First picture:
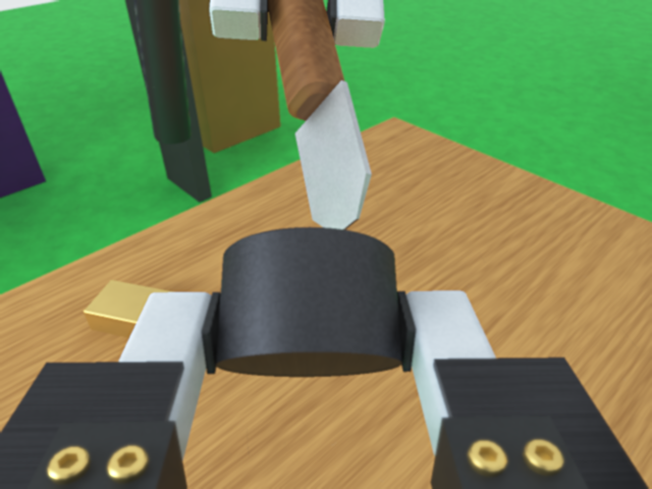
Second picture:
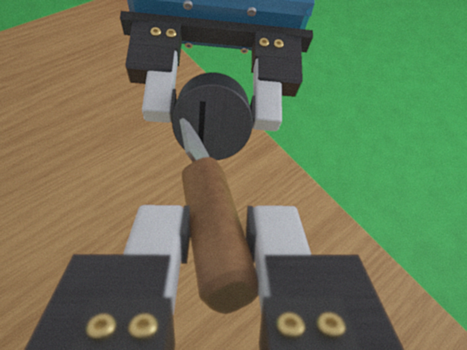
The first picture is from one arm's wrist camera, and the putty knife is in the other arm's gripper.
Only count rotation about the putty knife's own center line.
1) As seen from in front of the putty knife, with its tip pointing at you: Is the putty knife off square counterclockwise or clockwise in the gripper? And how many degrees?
29° clockwise
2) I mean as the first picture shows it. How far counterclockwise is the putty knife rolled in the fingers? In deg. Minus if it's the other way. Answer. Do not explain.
-29
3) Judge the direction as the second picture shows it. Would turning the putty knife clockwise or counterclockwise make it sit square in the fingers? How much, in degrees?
29° clockwise
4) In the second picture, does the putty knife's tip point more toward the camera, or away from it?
away
